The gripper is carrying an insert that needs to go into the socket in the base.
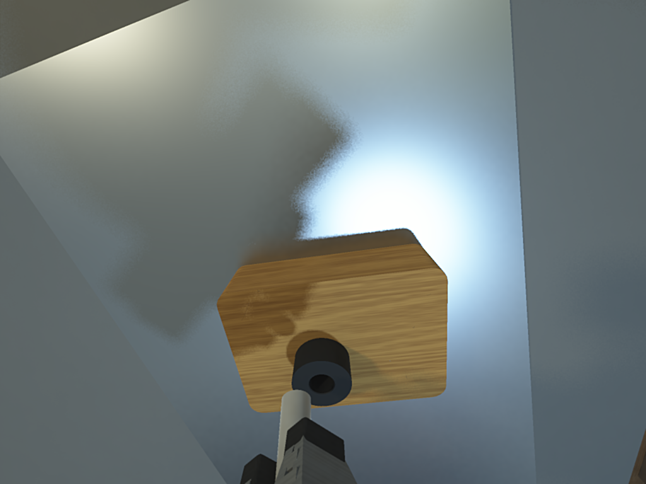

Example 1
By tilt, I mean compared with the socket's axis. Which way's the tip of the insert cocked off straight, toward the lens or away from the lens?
Toward
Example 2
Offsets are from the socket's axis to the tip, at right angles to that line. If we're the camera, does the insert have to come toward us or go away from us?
away from us
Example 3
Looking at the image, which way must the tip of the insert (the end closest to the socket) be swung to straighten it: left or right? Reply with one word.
right
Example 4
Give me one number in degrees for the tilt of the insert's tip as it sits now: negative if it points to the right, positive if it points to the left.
+4°
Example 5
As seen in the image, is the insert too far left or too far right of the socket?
Too far left
